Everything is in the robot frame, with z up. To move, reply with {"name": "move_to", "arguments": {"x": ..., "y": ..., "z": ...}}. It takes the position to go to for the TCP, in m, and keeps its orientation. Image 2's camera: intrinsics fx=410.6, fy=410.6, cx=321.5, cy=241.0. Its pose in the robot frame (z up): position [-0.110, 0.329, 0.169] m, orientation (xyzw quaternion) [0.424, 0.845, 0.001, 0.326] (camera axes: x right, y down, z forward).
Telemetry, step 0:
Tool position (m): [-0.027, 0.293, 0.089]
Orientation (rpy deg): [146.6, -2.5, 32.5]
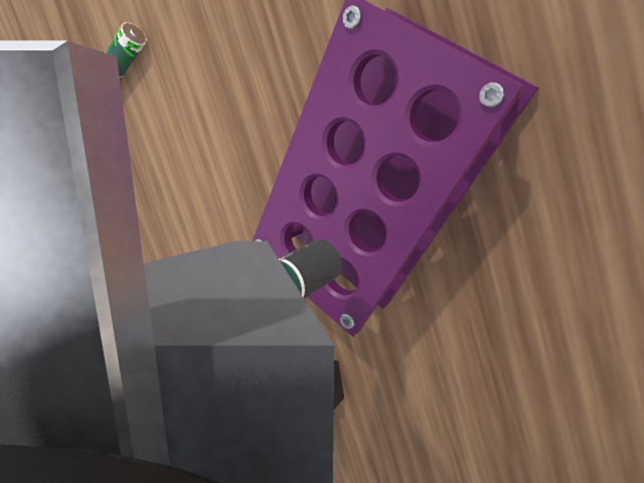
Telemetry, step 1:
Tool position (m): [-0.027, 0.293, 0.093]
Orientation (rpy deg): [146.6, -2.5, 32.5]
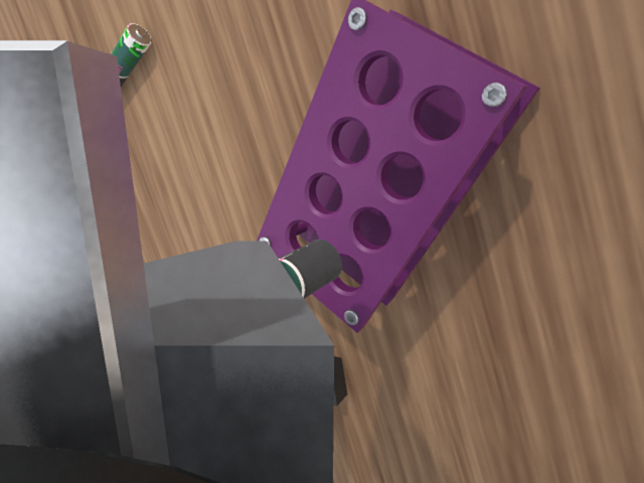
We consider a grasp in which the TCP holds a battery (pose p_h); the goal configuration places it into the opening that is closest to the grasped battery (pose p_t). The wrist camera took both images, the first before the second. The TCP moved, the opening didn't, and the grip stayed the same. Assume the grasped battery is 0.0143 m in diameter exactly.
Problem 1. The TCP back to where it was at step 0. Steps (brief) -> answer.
Now at [-0.027, 0.293, 0.093]
Move by [0.000, 0.000, -0.004]
x: -0.027 + 0.000 = -0.027
y: 0.293 + 0.000 = 0.293
z: 0.093 - 0.004 = 0.089
Answer: {"name": "move_to", "arguments": {"x": -0.027, "y": 0.293, "z": 0.089}}
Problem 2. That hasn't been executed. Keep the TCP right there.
{"name": "move_to", "arguments": {"x": -0.027, "y": 0.293, "z": 0.093}}
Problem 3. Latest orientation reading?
[146.6, -2.5, 32.5]
